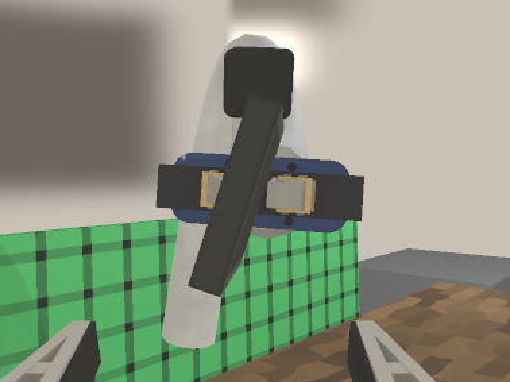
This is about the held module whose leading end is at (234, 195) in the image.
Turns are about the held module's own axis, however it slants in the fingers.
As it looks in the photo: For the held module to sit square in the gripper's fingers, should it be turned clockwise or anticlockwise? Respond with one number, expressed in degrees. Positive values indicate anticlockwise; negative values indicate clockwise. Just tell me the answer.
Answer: 14

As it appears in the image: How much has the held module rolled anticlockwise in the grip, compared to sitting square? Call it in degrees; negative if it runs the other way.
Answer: -14

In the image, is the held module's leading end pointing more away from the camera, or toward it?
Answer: Toward

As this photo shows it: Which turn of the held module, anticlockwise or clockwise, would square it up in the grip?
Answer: Anticlockwise

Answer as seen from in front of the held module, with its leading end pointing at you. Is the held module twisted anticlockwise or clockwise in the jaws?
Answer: Clockwise
